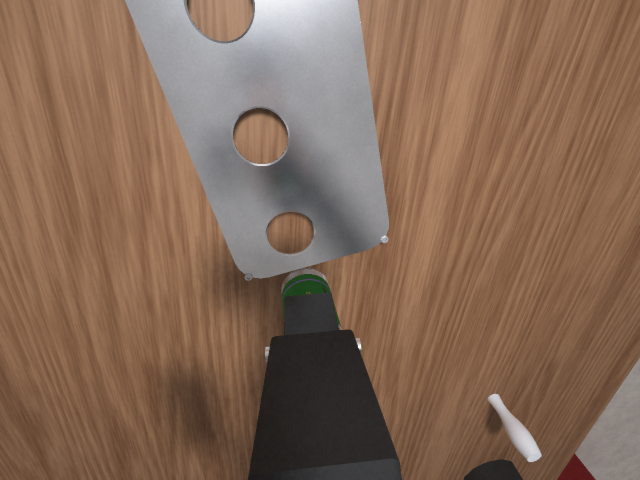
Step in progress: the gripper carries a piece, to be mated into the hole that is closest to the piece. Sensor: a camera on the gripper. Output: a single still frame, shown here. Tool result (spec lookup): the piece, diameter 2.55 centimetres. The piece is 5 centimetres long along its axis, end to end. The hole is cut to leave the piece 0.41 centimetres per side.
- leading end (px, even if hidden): x=304, y=286
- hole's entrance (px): x=290, y=234
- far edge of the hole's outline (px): x=294, y=254
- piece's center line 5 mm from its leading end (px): x=305, y=291
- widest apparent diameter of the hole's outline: 47 px
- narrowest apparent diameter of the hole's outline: 42 px
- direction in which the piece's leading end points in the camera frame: [-0.15, -0.45, 0.88]
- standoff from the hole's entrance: 0.065 m
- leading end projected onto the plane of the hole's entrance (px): x=295, y=234
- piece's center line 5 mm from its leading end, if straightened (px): x=305, y=291

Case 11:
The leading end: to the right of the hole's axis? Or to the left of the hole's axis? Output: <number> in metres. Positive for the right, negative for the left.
0.003

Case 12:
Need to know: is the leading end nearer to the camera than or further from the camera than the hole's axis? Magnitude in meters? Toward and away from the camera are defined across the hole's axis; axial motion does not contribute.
0.000 m

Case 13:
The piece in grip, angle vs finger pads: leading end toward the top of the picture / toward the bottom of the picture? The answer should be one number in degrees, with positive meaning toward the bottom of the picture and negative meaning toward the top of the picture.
0
